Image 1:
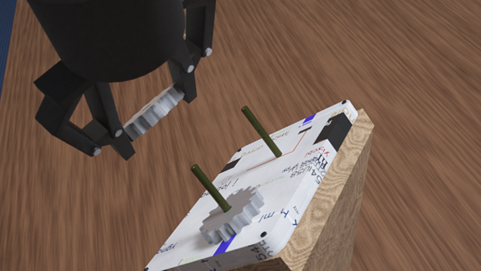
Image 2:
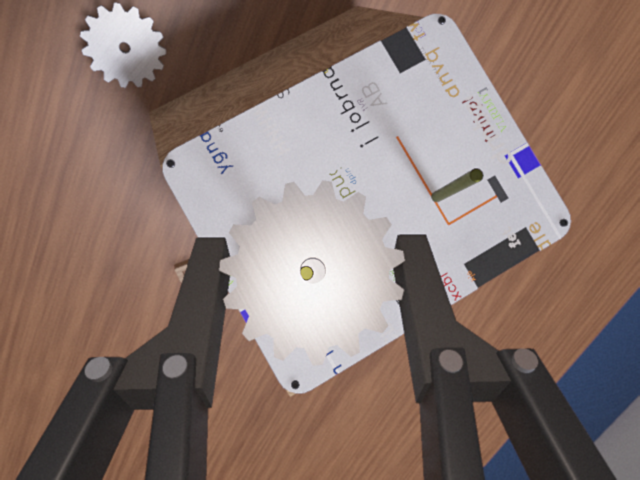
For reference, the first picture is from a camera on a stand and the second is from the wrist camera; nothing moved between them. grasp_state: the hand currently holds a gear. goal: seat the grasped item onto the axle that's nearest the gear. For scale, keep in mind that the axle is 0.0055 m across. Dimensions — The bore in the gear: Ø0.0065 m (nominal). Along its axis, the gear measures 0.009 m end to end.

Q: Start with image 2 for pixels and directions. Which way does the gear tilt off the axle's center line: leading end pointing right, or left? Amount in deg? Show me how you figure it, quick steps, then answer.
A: Leading end at (312, 271)
10 mm back along its center line: (312, 270)
If it were straight, that would be at (314, 271)
The difference has a component of 1.9 px left
At about 4.18 px/mm, that's 1.9 / 4.18 = 0.5 mm
Its back end leans asin(0.5 / 10) = 3° that way, so its leading end points right
So: 3° right

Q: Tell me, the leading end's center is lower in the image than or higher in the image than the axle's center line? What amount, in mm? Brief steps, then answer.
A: Leading end at (312, 271), axle at (306, 273)
Gap along the axis ≈ 36.9 mm
Pushed straight on, it lands at (307, 272)
Its miss has a component of 0.5 px up in the image
Scale that way ≈ 2.88 px/mm
Offset = 0.5 / 2.88 = 0.2 mm
So: 0.2 mm higher

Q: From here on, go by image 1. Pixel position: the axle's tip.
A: (193, 166)

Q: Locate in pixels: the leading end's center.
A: (156, 118)

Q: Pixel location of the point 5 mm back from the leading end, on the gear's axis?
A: (150, 112)

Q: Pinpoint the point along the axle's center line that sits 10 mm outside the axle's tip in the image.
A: (183, 153)

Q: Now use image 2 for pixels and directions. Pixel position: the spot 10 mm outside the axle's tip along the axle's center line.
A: (307, 273)

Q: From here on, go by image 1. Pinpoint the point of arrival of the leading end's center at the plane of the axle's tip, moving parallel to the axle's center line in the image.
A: (193, 165)

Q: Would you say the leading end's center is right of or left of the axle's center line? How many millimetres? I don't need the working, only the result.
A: 0.5 mm right

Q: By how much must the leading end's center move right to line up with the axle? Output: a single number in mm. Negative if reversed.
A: -0.5
